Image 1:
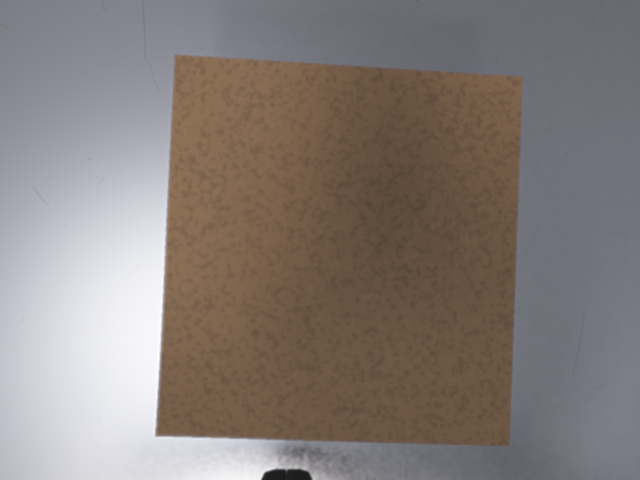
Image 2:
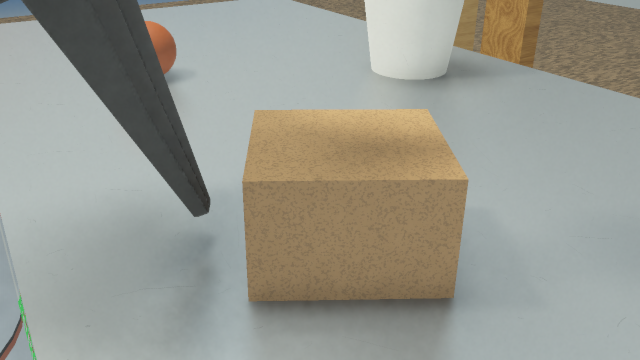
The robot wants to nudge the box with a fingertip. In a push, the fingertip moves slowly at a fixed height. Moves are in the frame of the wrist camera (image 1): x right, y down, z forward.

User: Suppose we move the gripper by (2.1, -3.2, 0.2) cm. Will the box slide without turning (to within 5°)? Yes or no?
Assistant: No
